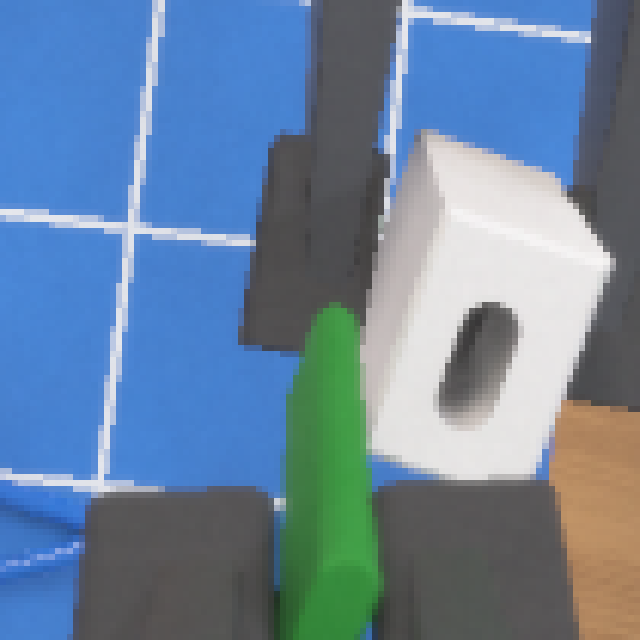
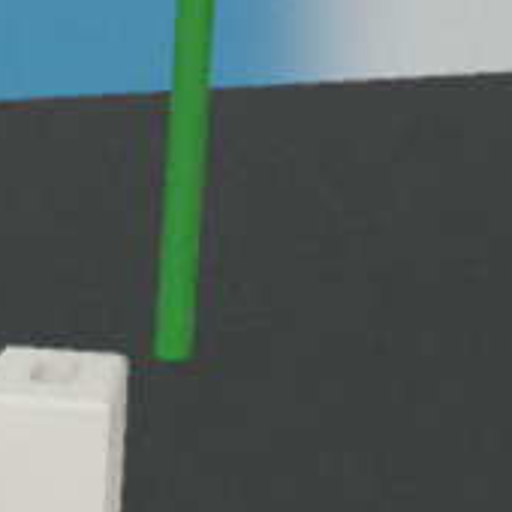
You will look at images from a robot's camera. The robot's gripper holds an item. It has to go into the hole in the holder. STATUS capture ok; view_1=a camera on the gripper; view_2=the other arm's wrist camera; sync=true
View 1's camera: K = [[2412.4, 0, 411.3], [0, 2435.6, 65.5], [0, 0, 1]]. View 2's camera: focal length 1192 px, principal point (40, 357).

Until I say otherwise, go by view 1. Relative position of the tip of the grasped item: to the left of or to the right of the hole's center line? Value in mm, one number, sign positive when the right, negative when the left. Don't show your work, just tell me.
-12.2
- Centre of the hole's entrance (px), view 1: (477, 366)
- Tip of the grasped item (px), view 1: (322, 361)
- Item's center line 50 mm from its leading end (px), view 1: (326, 561)
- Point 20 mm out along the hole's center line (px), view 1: (497, 431)
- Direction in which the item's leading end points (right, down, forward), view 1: [-0.04, -0.10, 0.99]
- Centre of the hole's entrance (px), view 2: (55, 370)
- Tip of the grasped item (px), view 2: (173, 352)
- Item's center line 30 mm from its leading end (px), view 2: (192, 54)
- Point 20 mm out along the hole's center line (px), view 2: (63, 175)
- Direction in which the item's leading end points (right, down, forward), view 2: [-0.04, 0.97, 0.24]
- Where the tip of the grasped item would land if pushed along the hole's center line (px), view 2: (172, 371)
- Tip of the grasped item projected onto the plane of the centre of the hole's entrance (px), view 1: (322, 355)
